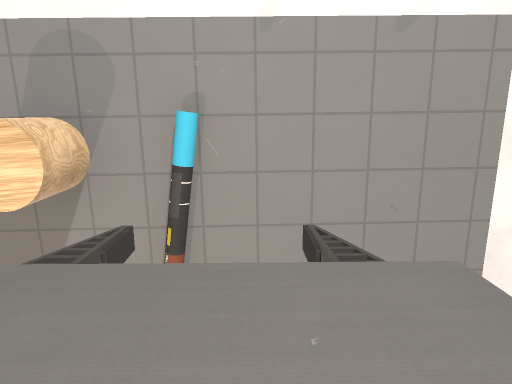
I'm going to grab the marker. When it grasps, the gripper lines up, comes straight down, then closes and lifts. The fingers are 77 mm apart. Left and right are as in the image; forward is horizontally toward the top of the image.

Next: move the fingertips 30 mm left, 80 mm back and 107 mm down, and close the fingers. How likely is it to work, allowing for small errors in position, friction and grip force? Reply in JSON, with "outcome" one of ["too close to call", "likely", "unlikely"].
{"outcome": "too close to call"}

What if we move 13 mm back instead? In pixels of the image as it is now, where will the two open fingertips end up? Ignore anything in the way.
[136, 263] and [301, 262]

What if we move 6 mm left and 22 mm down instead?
[136, 221] and [284, 221]

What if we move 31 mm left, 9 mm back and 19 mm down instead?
[87, 241] and [237, 240]

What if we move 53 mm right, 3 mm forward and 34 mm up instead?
[251, 261] and [462, 259]
